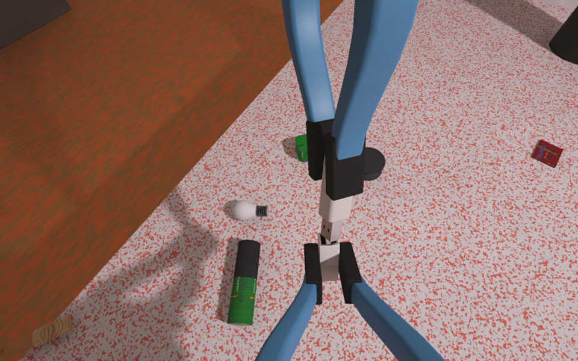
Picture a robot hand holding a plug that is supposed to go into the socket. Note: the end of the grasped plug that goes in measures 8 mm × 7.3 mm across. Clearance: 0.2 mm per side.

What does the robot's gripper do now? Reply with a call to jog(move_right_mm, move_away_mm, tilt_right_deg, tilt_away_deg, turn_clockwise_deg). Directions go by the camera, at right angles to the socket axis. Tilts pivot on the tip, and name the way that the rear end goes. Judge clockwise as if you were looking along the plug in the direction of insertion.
jog(-1.4, 2.4, -5, -5, 30)
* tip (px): (331, 236)
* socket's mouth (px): (328, 239)
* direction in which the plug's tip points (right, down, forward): [-0.05, 0.92, 0.39]
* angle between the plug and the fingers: 10°
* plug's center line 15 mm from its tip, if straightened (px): (331, 211)
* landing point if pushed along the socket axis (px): (331, 242)
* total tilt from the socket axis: 7°
